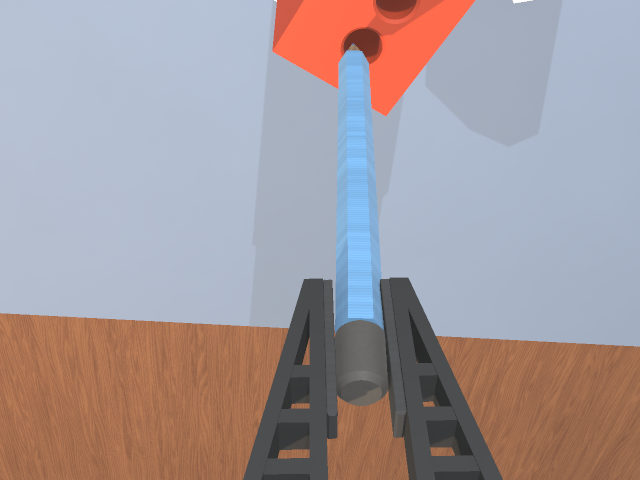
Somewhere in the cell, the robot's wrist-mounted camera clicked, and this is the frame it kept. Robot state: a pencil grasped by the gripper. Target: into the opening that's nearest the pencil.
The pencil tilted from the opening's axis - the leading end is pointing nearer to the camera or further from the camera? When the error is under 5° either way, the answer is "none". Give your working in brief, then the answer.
If it were straight, the pencil would be seen about 24° from end-on
It's seen about 25° from end-on
Its tail end leans 25 - 24 = 1° further from the camera, so its leading end points nearer to the camera
Answer: none
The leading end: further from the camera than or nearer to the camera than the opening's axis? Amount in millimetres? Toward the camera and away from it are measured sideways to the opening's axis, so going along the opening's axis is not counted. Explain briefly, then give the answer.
Leading end at [353, 44], opening at [363, 48]
Gap along the axis ≈ 0.2 mm
Pushed straight in, it lands at [353, 44]
Its miss has a component of 5.6 px nearer to the camera
Scale that way ≈ 3.24 px/mm
Offset = 5.6 / 3.24 = 1.7 mm
Answer: 1.7 mm nearer
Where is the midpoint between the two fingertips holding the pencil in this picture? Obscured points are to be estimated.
[355, 291]
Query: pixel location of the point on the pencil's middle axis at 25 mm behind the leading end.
[354, 85]
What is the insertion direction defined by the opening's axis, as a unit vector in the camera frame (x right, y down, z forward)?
[-0.01, -0.63, 0.77]
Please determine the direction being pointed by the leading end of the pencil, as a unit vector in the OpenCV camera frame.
[0.03, -0.64, 0.77]
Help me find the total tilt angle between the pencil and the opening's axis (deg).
2
